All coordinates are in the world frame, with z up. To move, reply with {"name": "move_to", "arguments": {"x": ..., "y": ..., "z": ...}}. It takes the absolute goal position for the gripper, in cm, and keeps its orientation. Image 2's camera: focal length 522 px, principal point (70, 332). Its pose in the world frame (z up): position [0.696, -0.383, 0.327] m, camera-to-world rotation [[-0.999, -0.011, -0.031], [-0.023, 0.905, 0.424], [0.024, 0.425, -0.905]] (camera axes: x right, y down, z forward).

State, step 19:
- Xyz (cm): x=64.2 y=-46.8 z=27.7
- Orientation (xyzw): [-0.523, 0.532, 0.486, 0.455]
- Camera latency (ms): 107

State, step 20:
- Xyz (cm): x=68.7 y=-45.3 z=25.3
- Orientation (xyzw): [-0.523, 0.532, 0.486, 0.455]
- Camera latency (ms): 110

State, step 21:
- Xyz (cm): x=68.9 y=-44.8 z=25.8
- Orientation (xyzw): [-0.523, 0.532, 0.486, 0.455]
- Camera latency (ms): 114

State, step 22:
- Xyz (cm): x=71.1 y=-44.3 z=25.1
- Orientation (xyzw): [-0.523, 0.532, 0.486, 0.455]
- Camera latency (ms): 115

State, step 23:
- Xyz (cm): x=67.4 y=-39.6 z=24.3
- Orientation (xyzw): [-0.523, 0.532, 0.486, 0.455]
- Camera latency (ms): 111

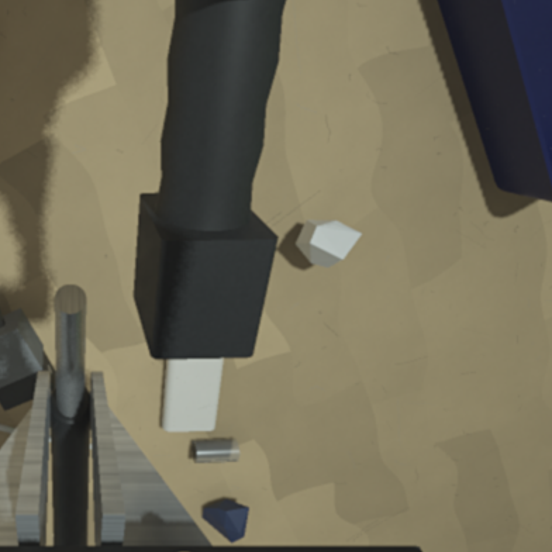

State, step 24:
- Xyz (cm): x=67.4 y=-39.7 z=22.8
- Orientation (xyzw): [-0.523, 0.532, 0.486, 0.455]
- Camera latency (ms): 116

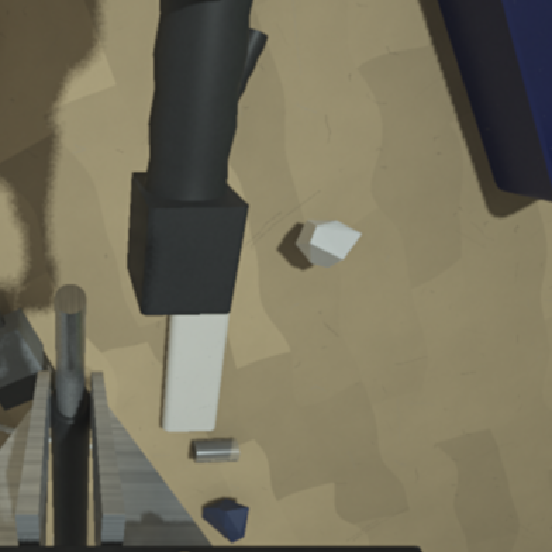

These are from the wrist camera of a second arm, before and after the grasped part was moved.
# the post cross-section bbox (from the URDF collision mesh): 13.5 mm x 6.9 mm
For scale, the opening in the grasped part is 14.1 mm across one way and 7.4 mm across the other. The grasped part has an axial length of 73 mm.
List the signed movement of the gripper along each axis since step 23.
x=0.0 y=-0.1 z=-1.5
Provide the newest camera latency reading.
116 ms
